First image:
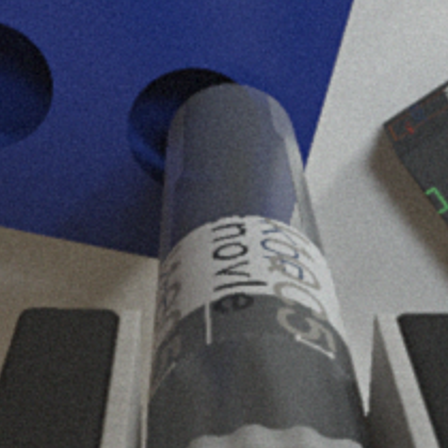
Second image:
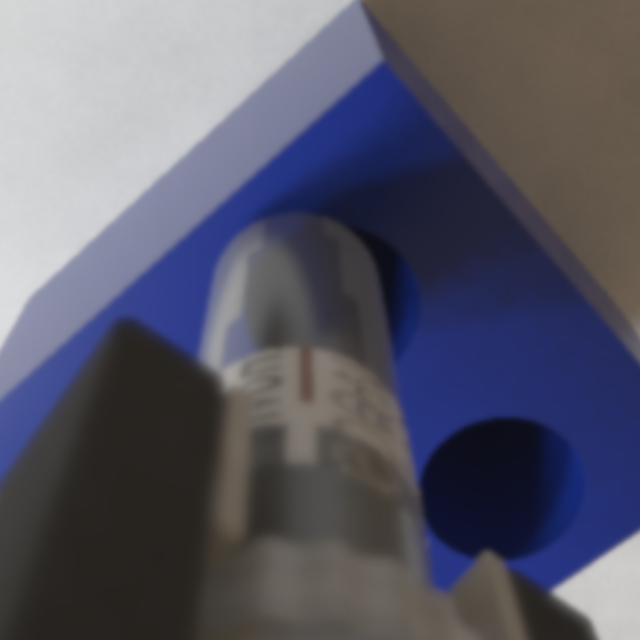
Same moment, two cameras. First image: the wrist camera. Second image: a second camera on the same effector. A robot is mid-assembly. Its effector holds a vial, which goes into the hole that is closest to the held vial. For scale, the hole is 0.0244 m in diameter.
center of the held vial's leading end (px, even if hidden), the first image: (230, 141)
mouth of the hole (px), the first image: (193, 131)
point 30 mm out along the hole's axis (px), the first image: (192, 207)
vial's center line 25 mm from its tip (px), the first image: (236, 207)
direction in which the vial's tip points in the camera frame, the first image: [0.00, -0.28, 0.96]
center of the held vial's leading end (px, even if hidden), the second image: (295, 291)
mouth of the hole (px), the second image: (332, 309)
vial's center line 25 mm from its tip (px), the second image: (295, 360)
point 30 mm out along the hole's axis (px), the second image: (340, 396)
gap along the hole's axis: 4.2 mm
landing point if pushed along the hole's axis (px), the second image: (295, 281)
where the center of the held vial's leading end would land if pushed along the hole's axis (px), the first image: (230, 132)
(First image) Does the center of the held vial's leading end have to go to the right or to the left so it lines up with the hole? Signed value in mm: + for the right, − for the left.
-6.6
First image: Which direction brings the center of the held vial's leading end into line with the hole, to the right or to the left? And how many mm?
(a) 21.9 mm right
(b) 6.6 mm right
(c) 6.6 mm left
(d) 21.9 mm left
c
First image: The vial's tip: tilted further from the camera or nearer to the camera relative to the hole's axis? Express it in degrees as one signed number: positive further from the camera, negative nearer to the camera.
0
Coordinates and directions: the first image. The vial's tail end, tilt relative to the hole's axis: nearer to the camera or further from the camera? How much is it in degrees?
0°
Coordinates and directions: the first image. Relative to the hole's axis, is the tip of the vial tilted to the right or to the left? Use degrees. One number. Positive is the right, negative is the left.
0
